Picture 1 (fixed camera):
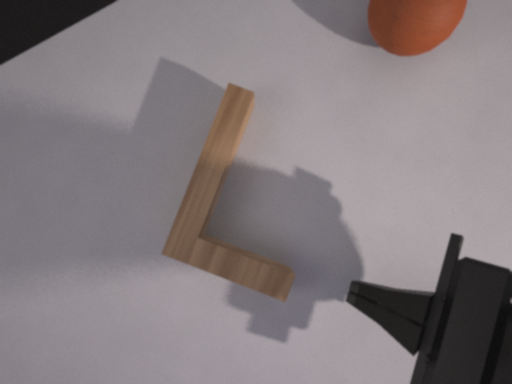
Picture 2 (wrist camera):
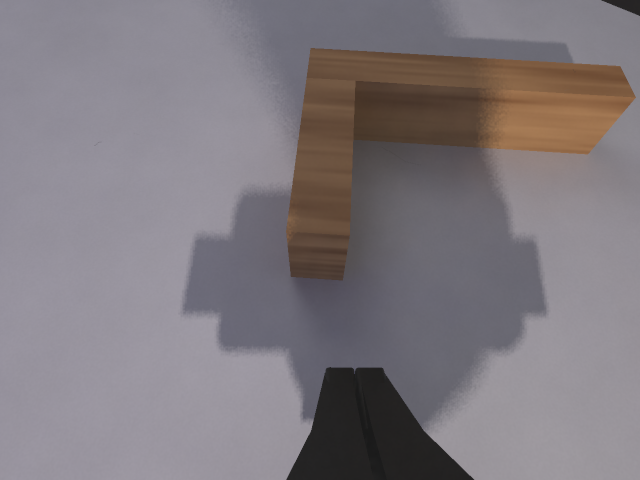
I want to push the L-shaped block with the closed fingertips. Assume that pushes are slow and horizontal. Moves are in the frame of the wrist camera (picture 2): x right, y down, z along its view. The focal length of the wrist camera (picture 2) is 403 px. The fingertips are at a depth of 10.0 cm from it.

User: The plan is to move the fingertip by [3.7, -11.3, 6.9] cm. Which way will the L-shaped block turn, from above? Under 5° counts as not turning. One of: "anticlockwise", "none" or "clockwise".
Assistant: none
